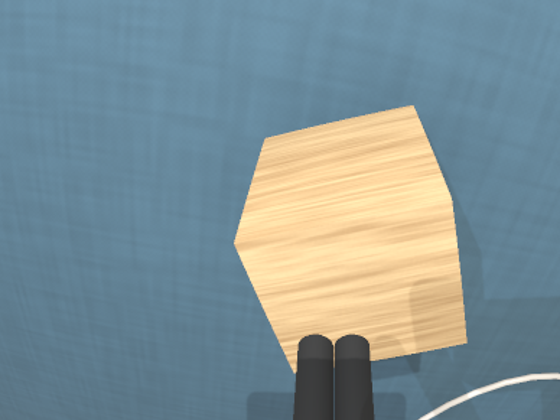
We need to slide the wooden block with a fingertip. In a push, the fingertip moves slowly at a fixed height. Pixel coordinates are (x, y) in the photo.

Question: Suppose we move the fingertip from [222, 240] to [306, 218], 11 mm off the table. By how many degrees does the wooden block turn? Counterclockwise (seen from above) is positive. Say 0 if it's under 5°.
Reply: 0
